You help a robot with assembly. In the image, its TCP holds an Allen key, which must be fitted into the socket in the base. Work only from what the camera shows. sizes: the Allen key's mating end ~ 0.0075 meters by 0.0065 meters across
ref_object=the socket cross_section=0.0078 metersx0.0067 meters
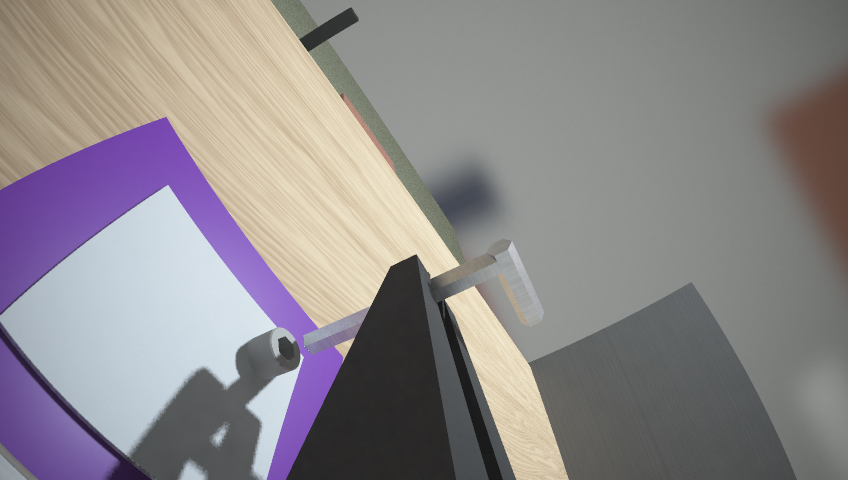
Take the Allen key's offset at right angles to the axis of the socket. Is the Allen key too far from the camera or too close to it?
Too far from the camera, by 10.3 mm.
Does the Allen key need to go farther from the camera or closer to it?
Closer to the camera, by 10.3 mm.
